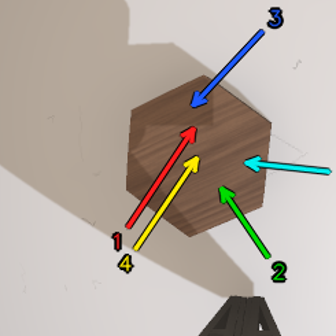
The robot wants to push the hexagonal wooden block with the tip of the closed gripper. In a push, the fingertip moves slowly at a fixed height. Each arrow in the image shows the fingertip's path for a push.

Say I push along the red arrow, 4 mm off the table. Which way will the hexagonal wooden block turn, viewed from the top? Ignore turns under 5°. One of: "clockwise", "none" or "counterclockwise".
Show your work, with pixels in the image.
The push goes from (128, 226) to (193, 129).
In the image, it goes mostly up.
The center of mass is at (200, 155).
The push's line passes left of the center of mass.
Pushing up, left of the center of mass, turns it clockwise.
Answer: clockwise
